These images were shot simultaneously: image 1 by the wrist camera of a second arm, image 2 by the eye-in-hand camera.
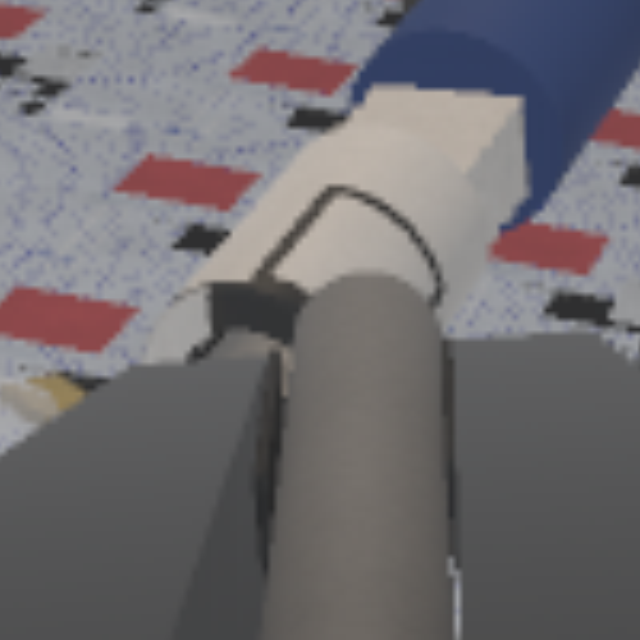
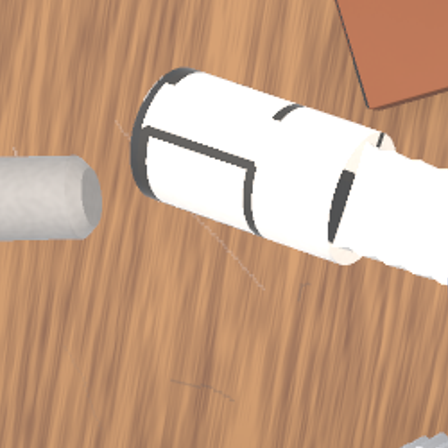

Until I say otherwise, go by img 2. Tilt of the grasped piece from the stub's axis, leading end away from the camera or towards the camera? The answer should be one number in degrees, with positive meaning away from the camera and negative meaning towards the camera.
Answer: 16

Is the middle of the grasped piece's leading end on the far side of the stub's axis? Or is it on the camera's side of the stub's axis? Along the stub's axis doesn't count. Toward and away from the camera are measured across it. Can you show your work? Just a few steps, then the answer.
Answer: Img 2: leading end at (169, 132), stub at (91, 196)
Img 1: leading end at (251, 395), stub at (368, 336)
Let g be the gap along the axis, d the offset away from img 2's camera, and s the offset downward in img 2
s ≈ -6.0 mm
In img 2 it looks 7.7 mm out along the axis: 0.95 g + 0.32 d + 0.01 s = 7.7
In img 1 it looks -3.5 mm out along the axis: 0.29 g - 0.95 d - 0.06 s = -3.5
Solving: g = 6.2 mm, d = 5.9 mm
Final answer: far side
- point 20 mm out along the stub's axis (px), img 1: (371, 239)
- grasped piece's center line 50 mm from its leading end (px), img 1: (529, 39)
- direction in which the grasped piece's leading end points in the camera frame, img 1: [-0.27, 0.48, -0.84]
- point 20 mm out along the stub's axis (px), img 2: (302, 192)
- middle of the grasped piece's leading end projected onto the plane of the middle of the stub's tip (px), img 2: (106, 134)
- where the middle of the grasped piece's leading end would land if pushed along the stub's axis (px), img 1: (246, 431)
